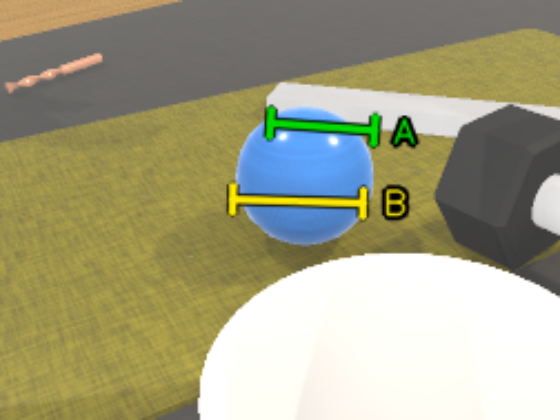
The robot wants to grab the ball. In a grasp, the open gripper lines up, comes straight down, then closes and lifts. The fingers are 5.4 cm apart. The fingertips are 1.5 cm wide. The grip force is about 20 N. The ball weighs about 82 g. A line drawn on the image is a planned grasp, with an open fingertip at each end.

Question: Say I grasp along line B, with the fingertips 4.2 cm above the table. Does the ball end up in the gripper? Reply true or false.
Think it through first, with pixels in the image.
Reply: Open fingertips: (232, 199) and (363, 203)
Way in: clear.
Between the pads: nothing. They close 0.4 cm to the side of it.
Answer: false
